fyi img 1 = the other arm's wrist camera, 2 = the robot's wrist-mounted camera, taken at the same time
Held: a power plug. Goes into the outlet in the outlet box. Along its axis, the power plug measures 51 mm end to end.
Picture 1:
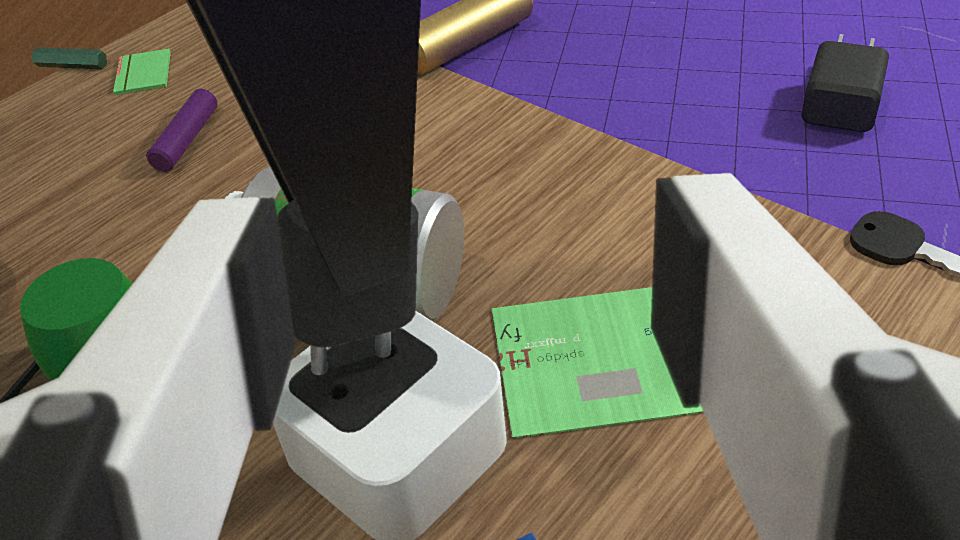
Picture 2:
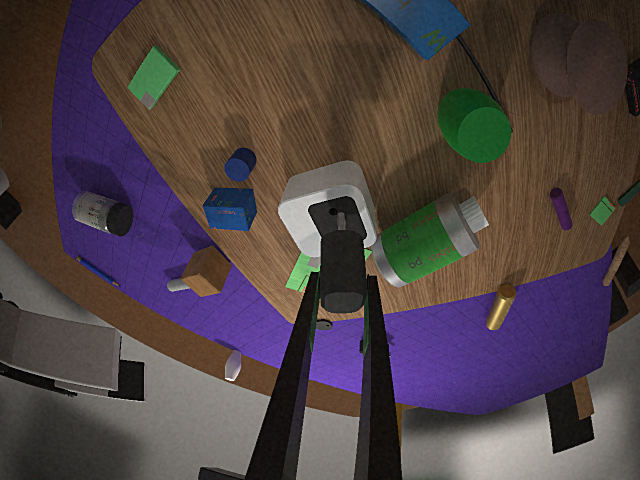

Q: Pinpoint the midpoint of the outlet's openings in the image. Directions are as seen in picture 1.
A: (363, 370)

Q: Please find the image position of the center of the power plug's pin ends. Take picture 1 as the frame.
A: (351, 362)

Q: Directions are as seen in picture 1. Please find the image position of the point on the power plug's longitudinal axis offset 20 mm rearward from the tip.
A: (350, 305)

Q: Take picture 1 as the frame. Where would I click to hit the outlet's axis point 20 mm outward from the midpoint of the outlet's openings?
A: (351, 323)

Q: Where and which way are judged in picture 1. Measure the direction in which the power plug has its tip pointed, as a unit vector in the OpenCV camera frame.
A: [-0.06, 0.82, 0.56]

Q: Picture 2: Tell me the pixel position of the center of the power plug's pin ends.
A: (340, 224)

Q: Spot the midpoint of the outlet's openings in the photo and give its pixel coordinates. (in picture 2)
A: (338, 223)

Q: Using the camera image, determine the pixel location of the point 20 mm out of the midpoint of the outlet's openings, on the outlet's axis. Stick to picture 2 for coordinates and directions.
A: (336, 246)

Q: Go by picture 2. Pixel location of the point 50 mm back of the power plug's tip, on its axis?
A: (343, 302)

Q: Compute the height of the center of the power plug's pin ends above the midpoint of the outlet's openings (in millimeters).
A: 3.5 mm

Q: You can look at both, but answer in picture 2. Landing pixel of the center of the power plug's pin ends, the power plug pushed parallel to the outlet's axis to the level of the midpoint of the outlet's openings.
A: (341, 220)

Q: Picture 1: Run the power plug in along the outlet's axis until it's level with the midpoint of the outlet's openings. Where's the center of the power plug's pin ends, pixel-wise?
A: (353, 370)

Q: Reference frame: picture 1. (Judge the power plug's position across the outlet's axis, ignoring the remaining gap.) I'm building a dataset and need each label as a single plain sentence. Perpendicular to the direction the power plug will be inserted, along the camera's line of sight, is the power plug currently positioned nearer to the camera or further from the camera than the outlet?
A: It is positioned further from the camera.

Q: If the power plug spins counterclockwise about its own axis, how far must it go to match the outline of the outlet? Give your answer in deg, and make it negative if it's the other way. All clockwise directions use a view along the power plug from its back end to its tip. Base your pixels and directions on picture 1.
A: 20

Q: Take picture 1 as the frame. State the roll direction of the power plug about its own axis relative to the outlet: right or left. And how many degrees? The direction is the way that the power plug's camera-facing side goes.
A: Left, 20 degrees

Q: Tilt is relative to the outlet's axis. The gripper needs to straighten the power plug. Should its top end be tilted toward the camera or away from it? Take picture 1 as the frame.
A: toward

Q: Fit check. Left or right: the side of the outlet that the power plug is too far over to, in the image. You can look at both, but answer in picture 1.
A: Left

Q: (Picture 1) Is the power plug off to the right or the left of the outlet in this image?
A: The left

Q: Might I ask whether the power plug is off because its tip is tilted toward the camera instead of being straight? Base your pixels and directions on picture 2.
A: Yes

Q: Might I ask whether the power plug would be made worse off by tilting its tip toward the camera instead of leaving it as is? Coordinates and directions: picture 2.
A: Yes

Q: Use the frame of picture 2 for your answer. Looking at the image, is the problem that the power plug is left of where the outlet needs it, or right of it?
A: It's right of it.

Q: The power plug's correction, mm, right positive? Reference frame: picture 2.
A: -1.5 mm

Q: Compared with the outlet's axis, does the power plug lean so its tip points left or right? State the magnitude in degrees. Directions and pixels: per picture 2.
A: Left, 5 degrees

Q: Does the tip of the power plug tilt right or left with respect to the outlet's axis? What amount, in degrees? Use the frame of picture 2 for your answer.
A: Left, 5 degrees
